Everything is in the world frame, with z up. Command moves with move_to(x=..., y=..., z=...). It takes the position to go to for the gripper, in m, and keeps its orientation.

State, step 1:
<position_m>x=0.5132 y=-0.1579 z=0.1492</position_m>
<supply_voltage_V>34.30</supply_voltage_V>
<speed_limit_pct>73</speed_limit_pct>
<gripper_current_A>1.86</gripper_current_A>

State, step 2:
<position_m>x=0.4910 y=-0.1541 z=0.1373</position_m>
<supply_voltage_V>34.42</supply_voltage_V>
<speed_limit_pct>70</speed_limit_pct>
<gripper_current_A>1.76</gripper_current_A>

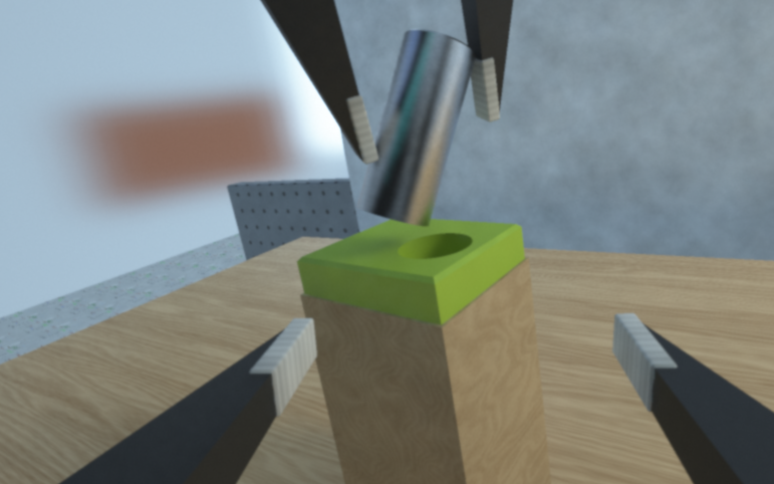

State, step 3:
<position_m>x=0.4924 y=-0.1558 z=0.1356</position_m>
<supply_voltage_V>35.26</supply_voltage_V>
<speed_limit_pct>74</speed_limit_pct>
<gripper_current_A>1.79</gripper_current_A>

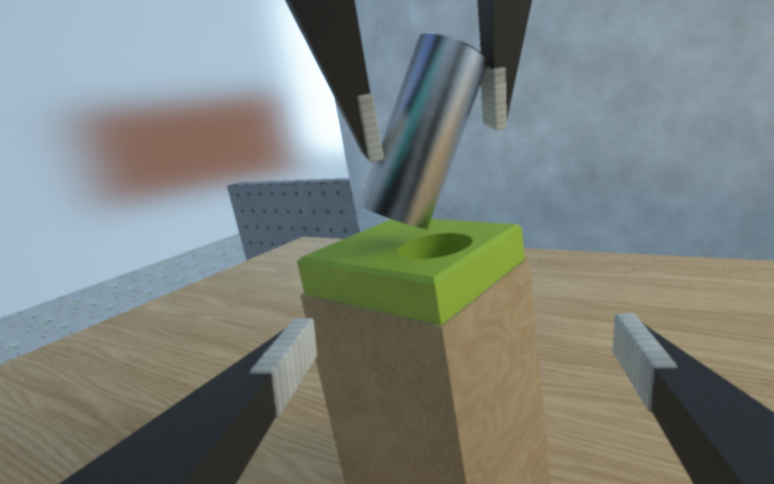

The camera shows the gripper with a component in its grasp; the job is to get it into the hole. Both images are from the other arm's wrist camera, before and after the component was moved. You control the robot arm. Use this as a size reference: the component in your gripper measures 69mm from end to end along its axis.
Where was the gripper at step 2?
x=0.4910 y=-0.1541 z=0.1373
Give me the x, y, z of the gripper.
x=0.4924 y=-0.1558 z=0.1356
